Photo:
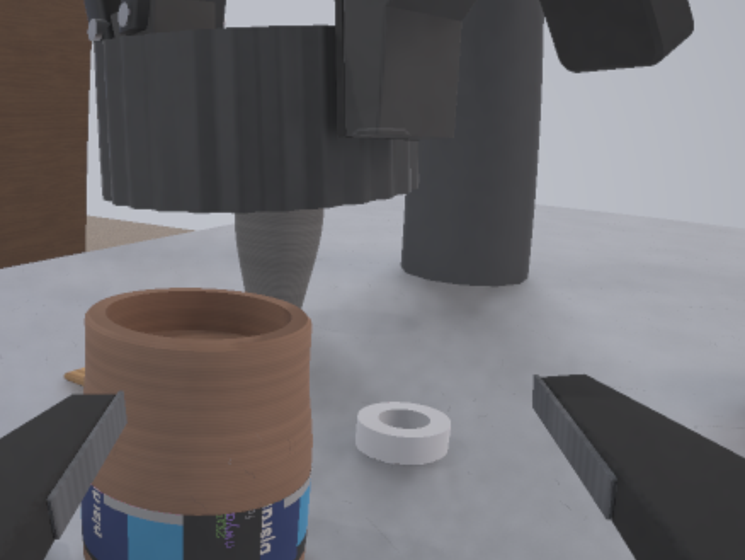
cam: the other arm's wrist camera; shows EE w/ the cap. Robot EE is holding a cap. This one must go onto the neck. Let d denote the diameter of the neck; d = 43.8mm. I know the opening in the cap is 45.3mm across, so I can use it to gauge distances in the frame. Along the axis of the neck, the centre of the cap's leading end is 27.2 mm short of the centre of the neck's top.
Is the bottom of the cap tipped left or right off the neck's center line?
right

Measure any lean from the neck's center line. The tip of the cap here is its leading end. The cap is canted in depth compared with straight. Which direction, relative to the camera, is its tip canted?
Away from the camera

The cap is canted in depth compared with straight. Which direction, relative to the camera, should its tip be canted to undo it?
Toward the camera

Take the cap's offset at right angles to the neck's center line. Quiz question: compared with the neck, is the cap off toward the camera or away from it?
Toward it

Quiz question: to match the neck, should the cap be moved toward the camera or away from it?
Away from it
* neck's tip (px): (198, 312)
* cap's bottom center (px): (260, 185)
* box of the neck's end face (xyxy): [89, 287, 307, 344]
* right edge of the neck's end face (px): (307, 316)
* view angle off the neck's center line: 75°
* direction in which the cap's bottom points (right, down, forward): [0.04, 0.98, 0.19]
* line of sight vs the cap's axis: 82°
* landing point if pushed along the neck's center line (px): (252, 354)
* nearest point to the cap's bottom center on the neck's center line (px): (203, 170)
